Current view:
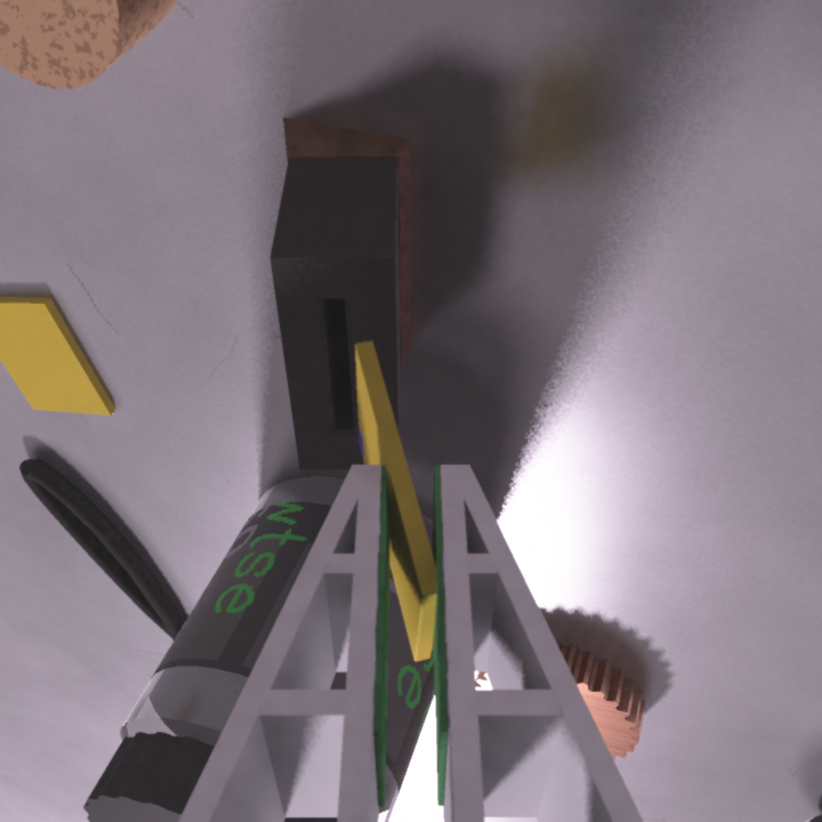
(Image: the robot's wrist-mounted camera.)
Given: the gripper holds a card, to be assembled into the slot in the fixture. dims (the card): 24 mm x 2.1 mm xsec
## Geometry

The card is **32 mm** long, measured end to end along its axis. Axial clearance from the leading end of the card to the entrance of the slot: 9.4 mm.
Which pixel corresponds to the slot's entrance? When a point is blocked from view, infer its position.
(339, 371)
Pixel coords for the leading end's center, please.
(364, 395)
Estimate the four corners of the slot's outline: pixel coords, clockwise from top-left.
(322, 301), (344, 301), (353, 432), (334, 432)
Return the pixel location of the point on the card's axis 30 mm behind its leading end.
(422, 613)
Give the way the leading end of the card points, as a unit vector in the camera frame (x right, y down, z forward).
[-0.24, -0.83, 0.50]
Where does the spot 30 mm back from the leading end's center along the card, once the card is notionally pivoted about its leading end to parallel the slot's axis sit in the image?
(354, 591)
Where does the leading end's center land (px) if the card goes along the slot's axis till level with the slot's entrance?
(367, 347)
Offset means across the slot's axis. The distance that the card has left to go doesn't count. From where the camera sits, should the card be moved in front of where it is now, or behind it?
behind
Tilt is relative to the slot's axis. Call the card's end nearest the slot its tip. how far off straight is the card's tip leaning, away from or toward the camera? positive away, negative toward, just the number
-13°
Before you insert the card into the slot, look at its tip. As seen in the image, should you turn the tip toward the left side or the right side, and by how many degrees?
The right side, 15 degrees
